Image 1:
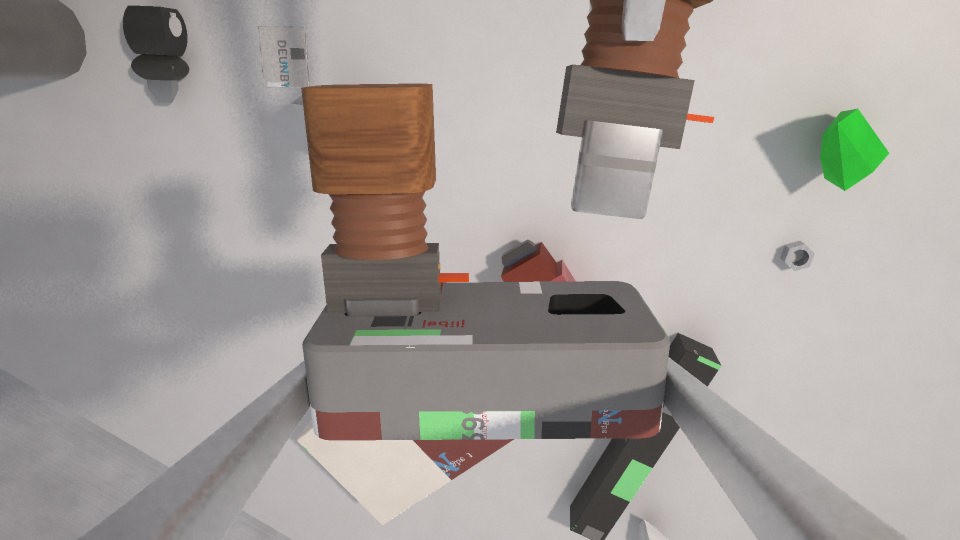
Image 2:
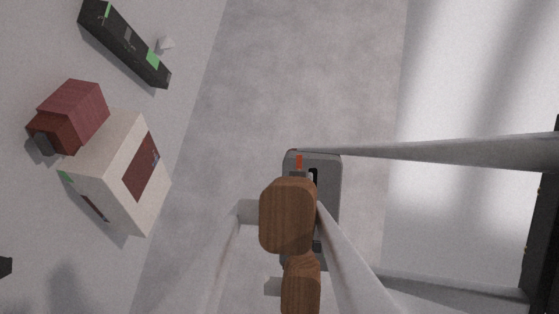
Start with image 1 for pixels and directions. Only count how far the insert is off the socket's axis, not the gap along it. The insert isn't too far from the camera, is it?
Yes, it is.
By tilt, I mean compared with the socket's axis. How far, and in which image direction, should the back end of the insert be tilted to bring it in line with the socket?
7° to the left
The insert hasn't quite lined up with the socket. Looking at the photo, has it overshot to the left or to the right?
It has overshot to the right.
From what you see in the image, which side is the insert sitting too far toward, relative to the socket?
The right
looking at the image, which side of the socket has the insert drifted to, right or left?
right
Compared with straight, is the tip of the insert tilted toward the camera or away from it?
The tip is tilted 5° toward the camera.
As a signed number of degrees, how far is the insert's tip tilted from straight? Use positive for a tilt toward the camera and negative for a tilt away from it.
+5°
